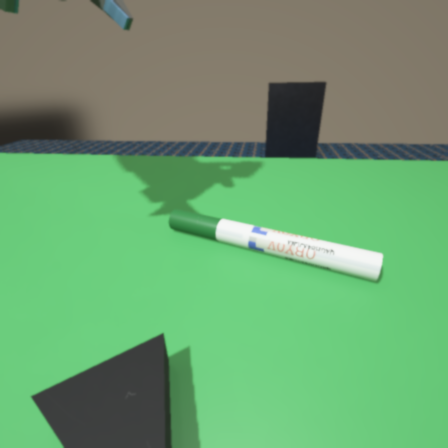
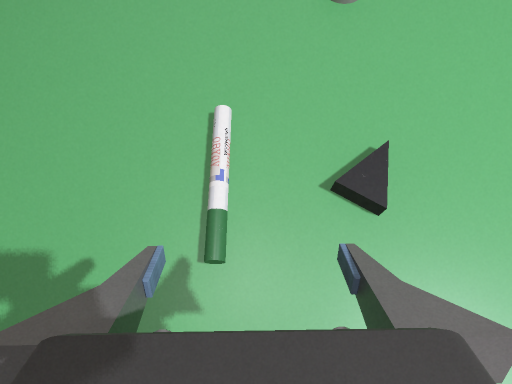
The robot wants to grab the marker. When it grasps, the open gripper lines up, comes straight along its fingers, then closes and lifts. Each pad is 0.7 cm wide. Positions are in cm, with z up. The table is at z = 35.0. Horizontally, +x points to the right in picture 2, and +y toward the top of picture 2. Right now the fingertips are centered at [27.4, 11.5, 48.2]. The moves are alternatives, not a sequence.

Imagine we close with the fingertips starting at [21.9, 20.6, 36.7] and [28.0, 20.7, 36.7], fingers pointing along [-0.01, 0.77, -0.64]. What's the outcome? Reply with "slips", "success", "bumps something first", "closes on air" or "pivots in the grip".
slips

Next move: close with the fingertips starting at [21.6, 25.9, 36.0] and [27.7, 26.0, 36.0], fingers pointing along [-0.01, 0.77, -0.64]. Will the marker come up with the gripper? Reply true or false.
true

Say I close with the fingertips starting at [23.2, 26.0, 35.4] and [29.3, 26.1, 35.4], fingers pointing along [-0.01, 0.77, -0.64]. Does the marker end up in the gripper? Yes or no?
Yes
